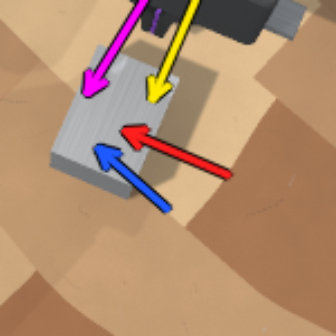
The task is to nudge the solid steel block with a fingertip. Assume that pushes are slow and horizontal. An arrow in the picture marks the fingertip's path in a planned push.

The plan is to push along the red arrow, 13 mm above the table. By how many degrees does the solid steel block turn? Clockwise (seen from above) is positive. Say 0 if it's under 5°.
0
